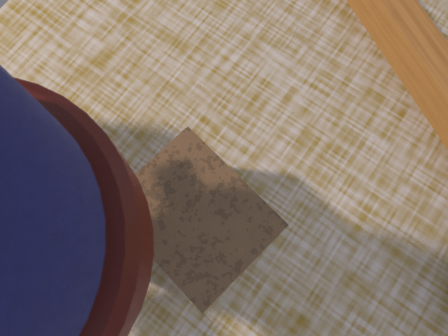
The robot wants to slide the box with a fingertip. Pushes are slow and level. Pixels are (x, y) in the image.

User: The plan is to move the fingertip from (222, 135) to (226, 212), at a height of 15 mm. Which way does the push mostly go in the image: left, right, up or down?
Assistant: down

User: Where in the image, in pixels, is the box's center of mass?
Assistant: (195, 221)

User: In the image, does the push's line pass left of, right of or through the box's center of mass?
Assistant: Right of it

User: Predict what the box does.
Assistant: It slides, and turns clockwise by about 25° (seen from above).
